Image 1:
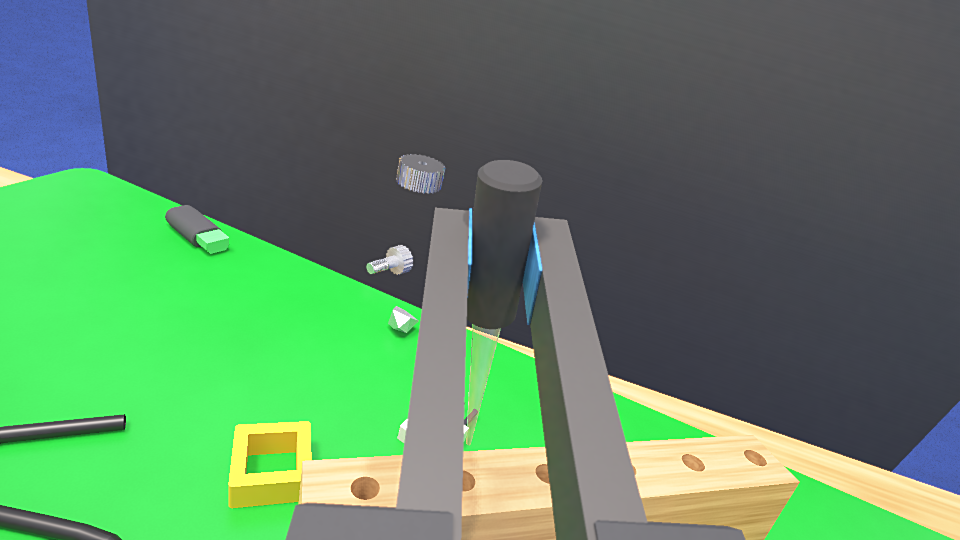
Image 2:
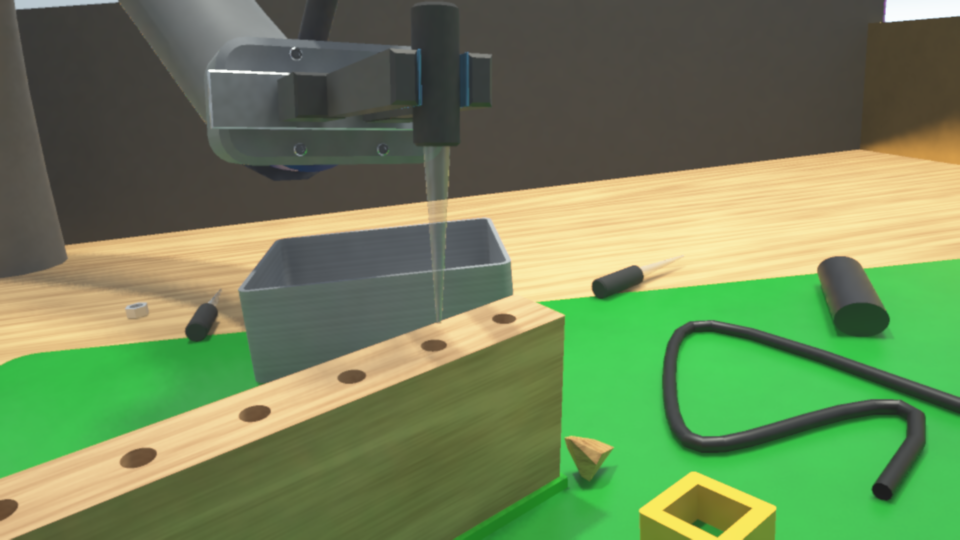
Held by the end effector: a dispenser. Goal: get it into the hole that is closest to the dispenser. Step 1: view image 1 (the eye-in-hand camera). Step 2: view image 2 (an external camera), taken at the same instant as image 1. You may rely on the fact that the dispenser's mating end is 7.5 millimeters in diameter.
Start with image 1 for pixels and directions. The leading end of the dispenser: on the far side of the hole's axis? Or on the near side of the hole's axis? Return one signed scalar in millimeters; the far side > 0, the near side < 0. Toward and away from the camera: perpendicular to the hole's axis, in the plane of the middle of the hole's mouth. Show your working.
Image 1: tip at [468, 443], hole at [462, 480]
Image 2: tip at [439, 323], hole at [433, 345]
Let g be the gap along the axis, d the offset away from image 1's camera, and s the offset to the right in image 1
s ≈ -1.0 mm
In image 1 it looks 10.3 mm out along the axis: 0.7 g + 0.71 d = 10.3
In image 2 it looks 6.4 mm out along the axis: 0.89 g - 0.45 d - 0.08 s = 6.4
Solving: g = 9.6 mm, d = 5.0 mm
=> 5.0

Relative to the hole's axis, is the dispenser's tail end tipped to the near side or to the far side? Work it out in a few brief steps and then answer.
If it were straight, the dispenser would be seen about 48° from end-on
It's seen about 37° from end-on
Its tail end leans 48 - 37 = 11° to the near side, so its tip points to the far side
=> Near side
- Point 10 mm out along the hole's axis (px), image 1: [468, 455]
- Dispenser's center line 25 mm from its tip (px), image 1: [477, 385]
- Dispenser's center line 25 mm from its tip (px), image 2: [437, 237]
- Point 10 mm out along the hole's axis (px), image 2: [432, 315]
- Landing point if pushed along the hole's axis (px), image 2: [440, 352]
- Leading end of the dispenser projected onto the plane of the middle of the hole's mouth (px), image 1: [462, 467]

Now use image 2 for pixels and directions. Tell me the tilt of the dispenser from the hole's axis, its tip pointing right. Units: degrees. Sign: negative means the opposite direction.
-1

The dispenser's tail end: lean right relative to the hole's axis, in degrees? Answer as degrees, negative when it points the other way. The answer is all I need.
1
